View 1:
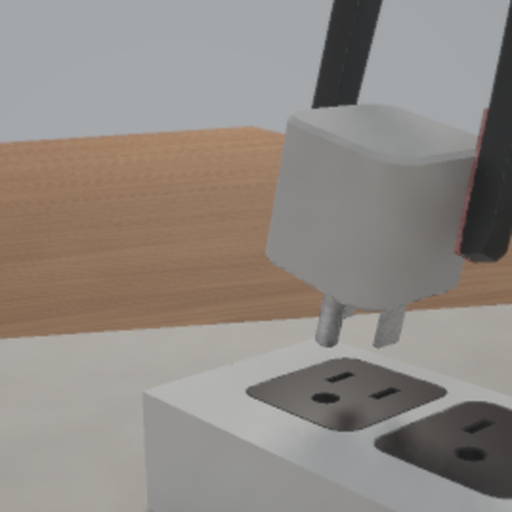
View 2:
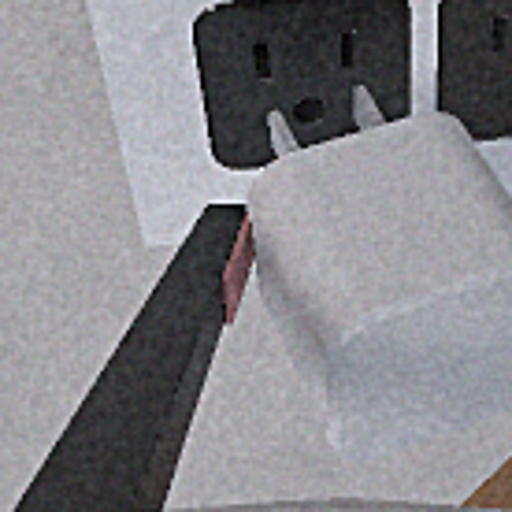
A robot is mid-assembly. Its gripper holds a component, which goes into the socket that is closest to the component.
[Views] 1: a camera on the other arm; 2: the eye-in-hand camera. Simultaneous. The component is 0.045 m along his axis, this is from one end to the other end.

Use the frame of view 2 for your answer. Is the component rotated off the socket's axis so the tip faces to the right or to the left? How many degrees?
left, 13 degrees
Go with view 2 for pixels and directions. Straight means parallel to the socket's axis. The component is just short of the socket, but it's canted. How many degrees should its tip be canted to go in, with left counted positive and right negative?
-13°
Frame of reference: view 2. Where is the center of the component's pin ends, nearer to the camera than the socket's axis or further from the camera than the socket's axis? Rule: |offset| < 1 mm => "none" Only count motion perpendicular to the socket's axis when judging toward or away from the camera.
none
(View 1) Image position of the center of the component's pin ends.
(346, 336)
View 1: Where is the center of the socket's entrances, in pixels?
(345, 391)
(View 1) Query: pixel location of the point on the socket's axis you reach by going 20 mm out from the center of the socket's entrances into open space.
(346, 299)
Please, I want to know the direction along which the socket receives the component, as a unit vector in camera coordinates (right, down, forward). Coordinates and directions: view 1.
[0.04, 0.97, 0.26]
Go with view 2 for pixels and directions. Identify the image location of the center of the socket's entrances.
(307, 83)
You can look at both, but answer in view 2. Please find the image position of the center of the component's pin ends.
(318, 139)
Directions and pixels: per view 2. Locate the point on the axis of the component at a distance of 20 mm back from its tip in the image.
(371, 234)
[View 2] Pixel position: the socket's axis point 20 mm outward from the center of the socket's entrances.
(325, 178)
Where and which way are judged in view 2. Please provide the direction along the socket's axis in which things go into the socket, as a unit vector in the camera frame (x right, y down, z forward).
[-0.19, -0.76, 0.63]
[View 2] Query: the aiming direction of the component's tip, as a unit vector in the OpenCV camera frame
[-0.41, -0.70, 0.59]
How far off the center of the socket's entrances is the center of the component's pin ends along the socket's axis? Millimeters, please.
12 mm
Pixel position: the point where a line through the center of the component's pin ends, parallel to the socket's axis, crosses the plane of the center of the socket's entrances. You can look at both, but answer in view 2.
(308, 83)
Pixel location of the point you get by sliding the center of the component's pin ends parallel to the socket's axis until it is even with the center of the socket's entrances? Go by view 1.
(345, 391)
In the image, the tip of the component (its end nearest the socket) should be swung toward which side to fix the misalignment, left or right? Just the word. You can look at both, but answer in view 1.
right
